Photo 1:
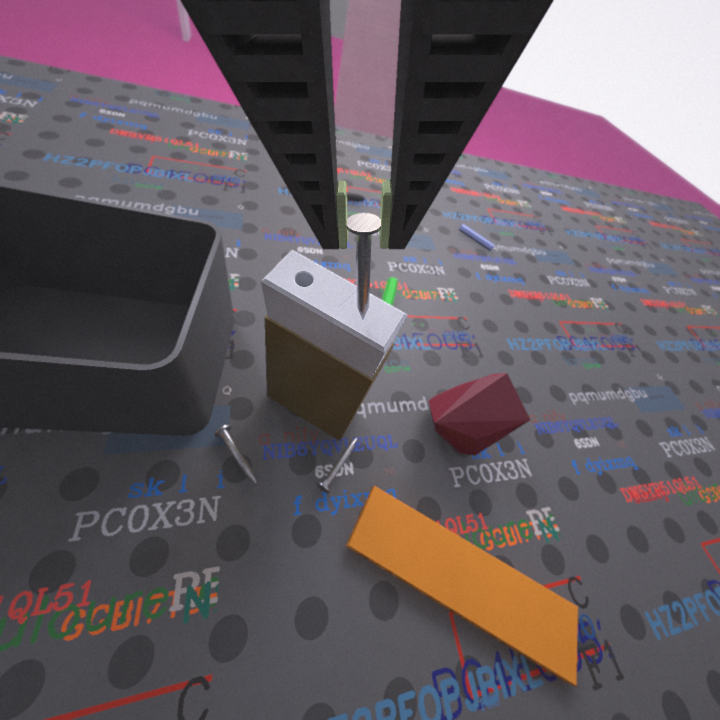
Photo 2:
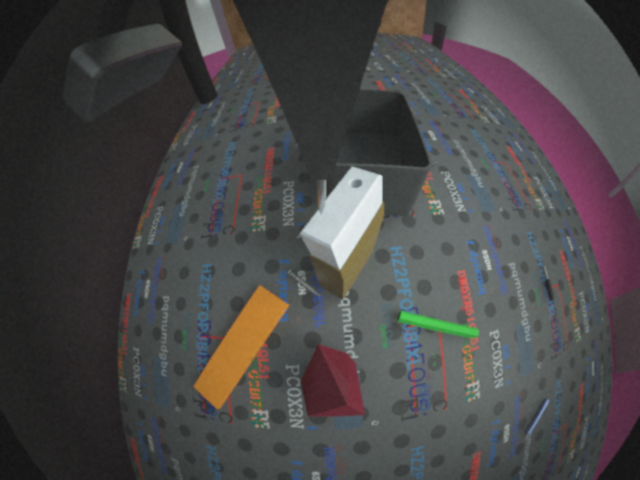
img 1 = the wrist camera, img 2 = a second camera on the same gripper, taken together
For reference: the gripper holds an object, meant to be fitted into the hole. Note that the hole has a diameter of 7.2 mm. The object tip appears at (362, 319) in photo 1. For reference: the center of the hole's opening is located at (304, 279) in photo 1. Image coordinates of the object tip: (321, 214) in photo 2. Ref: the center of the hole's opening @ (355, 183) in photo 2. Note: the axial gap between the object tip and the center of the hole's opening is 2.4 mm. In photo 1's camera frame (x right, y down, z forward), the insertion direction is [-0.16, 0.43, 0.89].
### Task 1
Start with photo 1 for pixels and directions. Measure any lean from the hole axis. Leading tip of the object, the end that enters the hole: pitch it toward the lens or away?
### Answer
Away
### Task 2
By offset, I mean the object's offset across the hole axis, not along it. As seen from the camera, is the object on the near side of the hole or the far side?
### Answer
near
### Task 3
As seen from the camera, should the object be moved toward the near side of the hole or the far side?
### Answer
far
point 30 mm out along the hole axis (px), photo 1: (303, 213)
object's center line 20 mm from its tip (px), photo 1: (363, 274)
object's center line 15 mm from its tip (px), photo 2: (321, 191)
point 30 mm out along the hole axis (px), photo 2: (349, 140)
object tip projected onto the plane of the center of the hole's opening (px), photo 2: (322, 217)
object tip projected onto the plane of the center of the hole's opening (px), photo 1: (361, 322)
